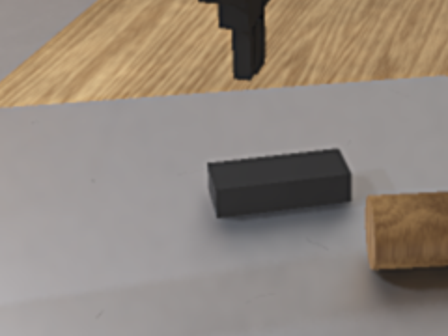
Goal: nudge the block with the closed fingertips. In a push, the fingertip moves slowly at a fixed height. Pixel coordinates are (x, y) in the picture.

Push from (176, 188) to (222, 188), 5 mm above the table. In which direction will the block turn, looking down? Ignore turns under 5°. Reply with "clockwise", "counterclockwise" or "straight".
straight
